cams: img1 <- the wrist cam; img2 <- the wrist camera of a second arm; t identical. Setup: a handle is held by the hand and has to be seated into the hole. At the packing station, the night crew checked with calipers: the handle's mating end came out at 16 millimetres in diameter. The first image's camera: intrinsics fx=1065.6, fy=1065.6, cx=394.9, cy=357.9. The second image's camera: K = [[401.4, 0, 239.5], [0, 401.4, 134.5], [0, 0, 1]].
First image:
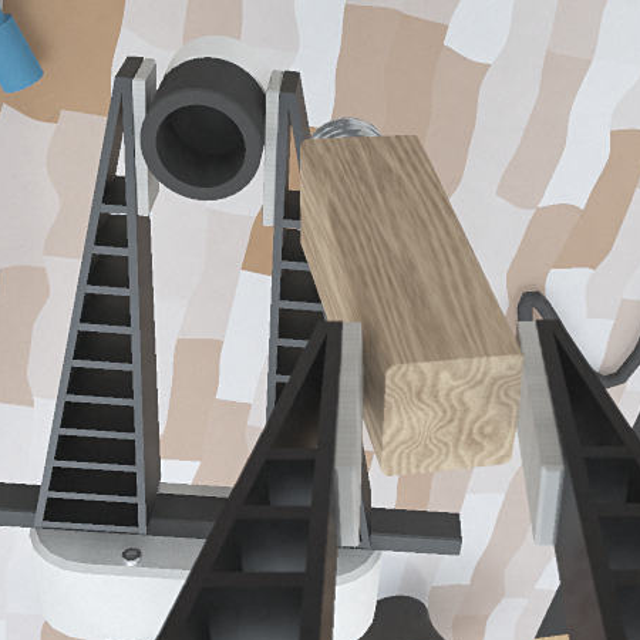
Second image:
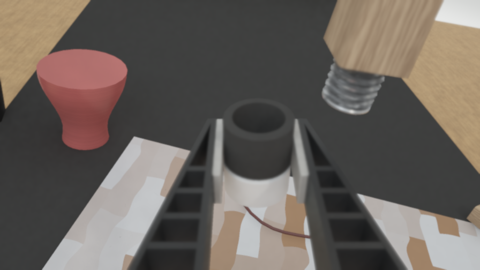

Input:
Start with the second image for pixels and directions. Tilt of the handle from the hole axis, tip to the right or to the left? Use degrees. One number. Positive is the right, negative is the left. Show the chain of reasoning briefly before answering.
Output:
Tip at (345, 101)
20 mm back along its center line: (370, 41)
If it were straight, that would be at (356, 41)
The difference has a component of 13.9 px to the right
At about 3.66 px/mm, that's 13.9 / 3.66 = 3.8 mm
Its back end leans asin(3.8 / 20) = 11° that way, so its tip points to the left
Final answer: -11

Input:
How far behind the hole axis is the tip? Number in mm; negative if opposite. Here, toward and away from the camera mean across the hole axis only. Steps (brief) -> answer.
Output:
The second image: tip at (345, 101), hole at (258, 117)
The first image: tip at (344, 156), hole at (200, 147)
Let g be the gap along the axis, d the offset away from the second image's camera, and s the offset to the right in the second image
s ≈ 25.9 mm
In the second image it looks 5.8 mm out along the axis: 0.82 g + 0.57 d - 0.07 s = 5.8
In the first image it looks -7.5 mm out along the axis: 0.44 g - 0.89 d - 0.1 s = -7.5
Solving: g = 4.1 mm, d = 7.5 mm
Final answer: 7.5

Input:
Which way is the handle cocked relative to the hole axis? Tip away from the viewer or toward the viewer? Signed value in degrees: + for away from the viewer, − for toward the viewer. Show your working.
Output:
Tip at (345, 101)
20 mm back along its center line: (370, 41)
If it were straight, that would be at (356, 41)
The difference has a component of 1.9 px away from the viewer
At about 1.49 px/mm, that's 1.9 / 1.49 = 1.3 mm
Its back end leans asin(1.3 / 20) = 4° that way, so its tip points toward the viewer
Final answer: -4

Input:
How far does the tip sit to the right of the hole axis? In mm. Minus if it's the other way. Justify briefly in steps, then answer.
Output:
Tip at (345, 101), hole at (258, 117)
Gap along the axis ≈ 4.1 mm
Pushed straight in, it lands at (343, 112)
Its miss has a component of 83.3 px to the right
Scale that way ≈ 3.22 px/mm
Offset = 83.3 / 3.22 = 25.9 mm
Final answer: 25.9
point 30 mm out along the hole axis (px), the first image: (175, 224)
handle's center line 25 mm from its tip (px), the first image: (370, 218)
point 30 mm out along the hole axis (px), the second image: (262, 24)
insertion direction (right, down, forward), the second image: [0.00, 0.79, 0.61]
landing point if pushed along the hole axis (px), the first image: (345, 146)

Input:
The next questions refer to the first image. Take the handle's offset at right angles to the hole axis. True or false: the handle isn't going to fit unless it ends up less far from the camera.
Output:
False

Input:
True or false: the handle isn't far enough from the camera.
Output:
True

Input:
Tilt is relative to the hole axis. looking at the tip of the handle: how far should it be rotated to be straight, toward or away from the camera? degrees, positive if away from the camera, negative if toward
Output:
-3°

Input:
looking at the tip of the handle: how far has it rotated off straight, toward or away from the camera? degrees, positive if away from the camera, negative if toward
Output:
+3°
